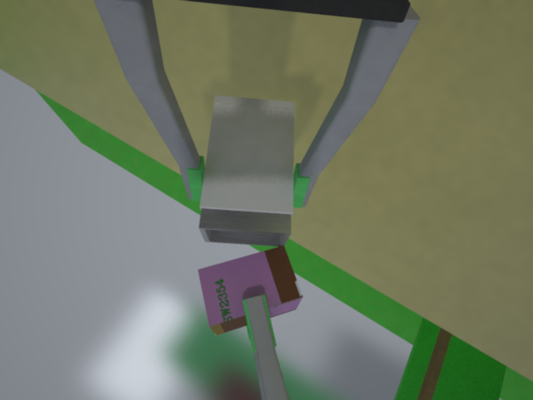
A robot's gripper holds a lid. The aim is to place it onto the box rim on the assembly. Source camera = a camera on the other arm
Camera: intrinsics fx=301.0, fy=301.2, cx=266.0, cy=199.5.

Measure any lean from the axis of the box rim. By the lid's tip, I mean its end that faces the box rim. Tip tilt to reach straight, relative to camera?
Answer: 10.1° toward the camera.
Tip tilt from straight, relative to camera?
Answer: 10.1° away from the camera.
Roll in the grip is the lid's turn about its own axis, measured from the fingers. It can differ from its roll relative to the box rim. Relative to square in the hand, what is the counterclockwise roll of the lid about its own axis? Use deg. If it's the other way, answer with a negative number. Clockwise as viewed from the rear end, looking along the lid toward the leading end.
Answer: -0.6
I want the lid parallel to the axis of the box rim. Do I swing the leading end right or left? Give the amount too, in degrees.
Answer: Right, 19.1°
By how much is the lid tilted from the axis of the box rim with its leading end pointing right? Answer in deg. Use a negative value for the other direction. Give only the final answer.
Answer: -19.1
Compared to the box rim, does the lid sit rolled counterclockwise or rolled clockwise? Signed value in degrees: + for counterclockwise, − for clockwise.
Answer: 1.1
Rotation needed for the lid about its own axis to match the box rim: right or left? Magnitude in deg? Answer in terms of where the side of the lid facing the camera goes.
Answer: Right, 1.1°
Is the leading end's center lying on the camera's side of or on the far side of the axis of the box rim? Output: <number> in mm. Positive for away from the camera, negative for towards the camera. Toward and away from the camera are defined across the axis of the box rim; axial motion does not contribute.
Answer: 24.9
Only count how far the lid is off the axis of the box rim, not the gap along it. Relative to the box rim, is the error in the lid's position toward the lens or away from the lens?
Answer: Away from the lens
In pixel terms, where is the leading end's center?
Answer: [242, 266]
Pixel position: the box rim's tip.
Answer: [245, 238]
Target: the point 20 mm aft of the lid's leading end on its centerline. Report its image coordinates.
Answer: [251, 296]
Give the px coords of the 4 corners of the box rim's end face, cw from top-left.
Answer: [198, 227], [291, 233], [284, 246], [205, 242]
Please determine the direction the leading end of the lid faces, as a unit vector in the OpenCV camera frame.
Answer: [-0.30, -0.82, 0.49]
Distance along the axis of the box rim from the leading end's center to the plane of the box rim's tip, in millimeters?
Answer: 11.7 mm
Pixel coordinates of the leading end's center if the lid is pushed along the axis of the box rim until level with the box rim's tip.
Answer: [244, 248]
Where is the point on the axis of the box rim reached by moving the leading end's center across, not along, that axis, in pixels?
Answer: [243, 258]
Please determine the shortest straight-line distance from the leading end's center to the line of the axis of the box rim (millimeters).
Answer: 24.9 mm
